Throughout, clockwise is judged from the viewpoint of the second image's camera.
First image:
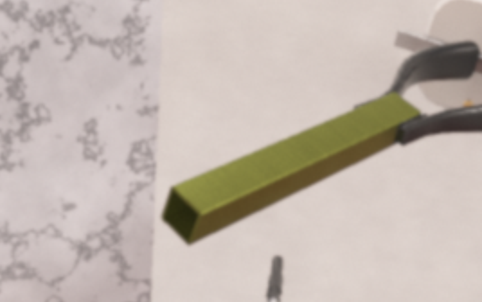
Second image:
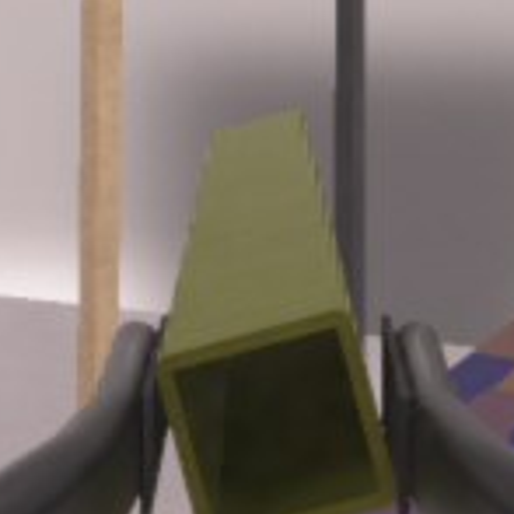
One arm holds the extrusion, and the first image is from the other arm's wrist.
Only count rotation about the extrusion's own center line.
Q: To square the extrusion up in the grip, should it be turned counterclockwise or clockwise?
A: clockwise
